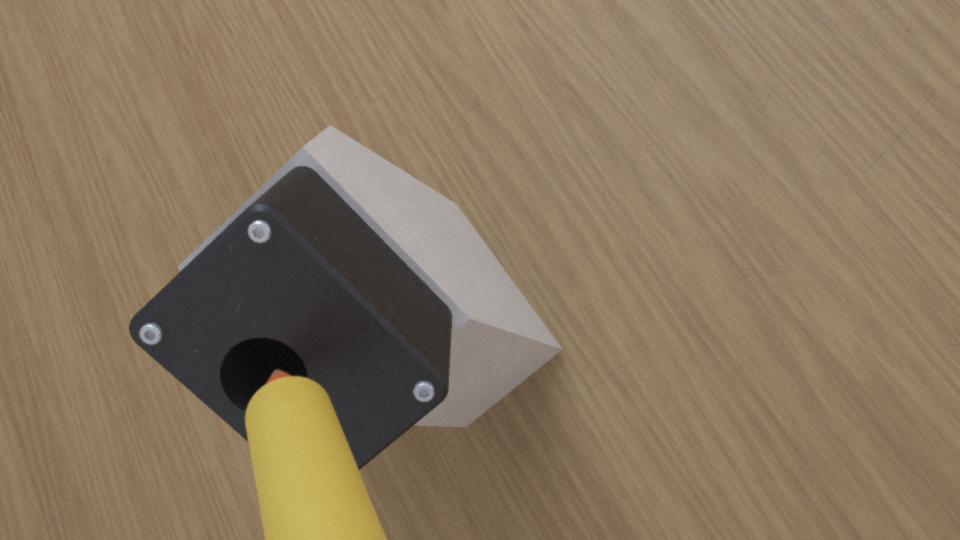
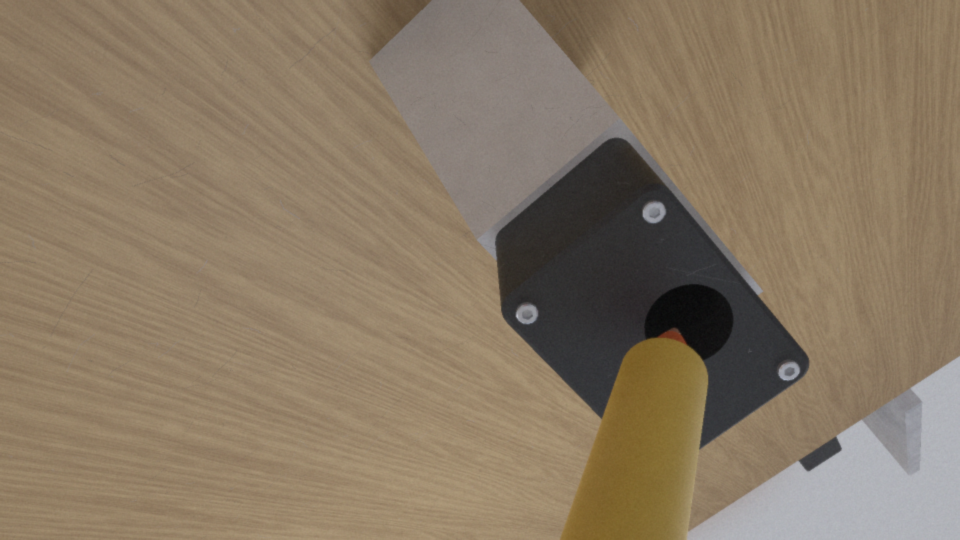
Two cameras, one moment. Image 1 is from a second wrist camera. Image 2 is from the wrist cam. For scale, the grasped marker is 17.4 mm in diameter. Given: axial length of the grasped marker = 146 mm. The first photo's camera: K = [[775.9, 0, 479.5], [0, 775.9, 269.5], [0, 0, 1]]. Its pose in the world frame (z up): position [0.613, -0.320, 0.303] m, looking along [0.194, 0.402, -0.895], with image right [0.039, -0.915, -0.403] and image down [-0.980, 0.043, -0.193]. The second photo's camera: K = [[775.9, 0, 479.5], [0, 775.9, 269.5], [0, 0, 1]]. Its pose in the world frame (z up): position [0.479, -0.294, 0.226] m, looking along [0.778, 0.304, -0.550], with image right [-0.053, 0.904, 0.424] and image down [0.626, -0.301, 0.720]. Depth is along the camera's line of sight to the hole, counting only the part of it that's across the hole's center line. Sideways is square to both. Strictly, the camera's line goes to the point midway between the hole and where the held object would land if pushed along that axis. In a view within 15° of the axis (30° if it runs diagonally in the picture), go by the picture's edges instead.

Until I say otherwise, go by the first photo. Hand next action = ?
Swing the grasped marker's tail end 17° to the left and 10° further from the camera, pivoting on its leading end. Move the grasped marker 2 mm to the left and 3 mm further from the camera. Then slide it straight in.
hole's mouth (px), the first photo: [264, 377]
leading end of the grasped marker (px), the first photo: [277, 373]
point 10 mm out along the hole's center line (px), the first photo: [252, 398]
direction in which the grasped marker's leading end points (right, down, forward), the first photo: [-0.35, -0.29, 0.89]
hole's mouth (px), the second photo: [688, 325]
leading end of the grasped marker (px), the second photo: [674, 331]
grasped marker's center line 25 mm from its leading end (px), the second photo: [661, 385]
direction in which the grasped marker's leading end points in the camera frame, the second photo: [0.32, -0.36, 0.88]
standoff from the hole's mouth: 0 mm
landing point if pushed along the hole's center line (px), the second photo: [673, 330]
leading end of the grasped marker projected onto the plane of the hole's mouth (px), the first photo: [277, 372]
